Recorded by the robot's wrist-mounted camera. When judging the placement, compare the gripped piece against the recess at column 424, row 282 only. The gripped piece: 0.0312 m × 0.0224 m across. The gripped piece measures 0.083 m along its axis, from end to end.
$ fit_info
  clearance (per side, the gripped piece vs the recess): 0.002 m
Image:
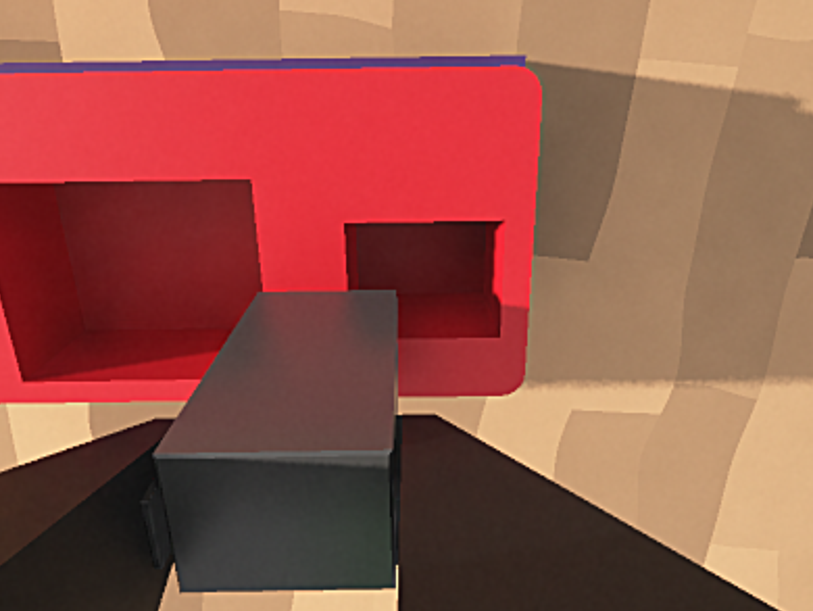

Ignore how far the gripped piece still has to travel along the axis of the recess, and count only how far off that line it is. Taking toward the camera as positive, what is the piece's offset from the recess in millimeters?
-15.5 mm
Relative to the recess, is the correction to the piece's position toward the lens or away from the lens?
Toward the lens
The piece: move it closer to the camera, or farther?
Closer
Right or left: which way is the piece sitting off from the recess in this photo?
left
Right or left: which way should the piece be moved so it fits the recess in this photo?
right
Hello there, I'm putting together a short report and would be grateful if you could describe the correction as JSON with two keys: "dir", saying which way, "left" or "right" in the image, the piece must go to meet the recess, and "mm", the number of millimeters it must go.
{"dir": "right", "mm": 20.1}
